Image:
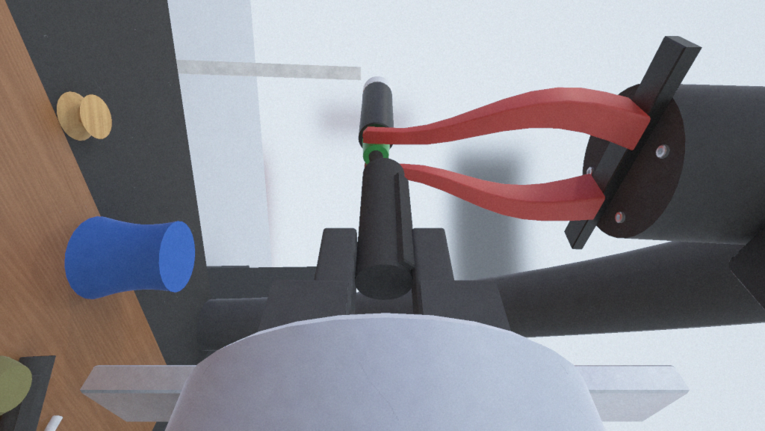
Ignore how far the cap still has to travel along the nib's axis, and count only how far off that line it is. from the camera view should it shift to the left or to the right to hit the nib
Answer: to the left
